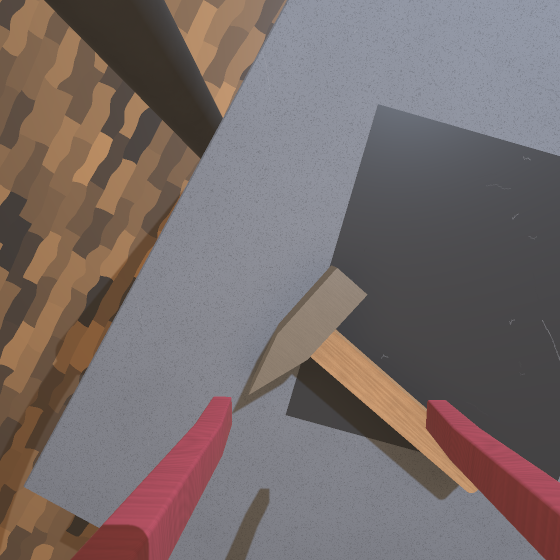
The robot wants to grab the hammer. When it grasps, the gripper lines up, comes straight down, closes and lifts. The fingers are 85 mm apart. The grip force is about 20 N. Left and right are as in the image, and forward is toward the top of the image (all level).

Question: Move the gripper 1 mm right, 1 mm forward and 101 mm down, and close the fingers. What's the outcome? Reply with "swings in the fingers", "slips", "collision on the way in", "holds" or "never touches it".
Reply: never touches it
